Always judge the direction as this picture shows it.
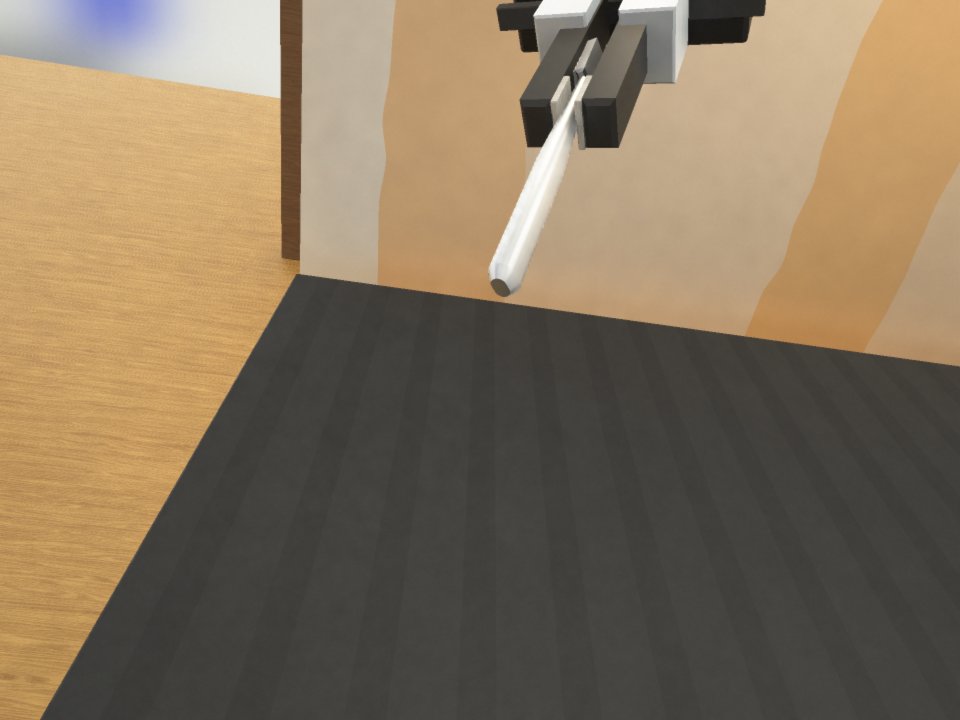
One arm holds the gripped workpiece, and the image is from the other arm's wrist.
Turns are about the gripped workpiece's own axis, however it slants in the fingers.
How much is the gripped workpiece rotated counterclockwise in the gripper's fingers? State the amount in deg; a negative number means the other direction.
16.4
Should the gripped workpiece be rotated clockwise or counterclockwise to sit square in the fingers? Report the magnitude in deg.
clockwise, 16.4°
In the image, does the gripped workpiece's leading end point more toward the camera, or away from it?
toward
